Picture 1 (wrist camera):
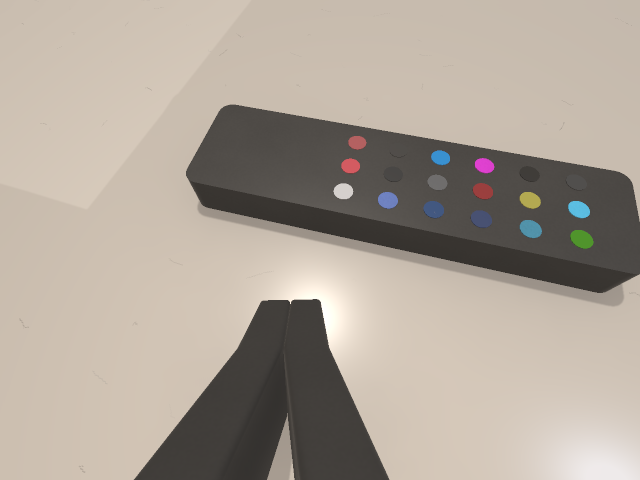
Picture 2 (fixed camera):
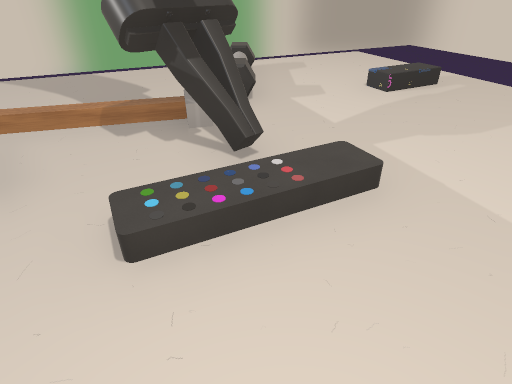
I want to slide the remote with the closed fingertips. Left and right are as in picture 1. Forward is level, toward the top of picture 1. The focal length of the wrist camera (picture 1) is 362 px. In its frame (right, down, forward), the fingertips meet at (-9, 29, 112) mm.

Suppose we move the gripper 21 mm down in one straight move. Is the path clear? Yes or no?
No

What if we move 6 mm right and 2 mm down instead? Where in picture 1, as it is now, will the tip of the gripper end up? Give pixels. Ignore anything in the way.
(311, 333)
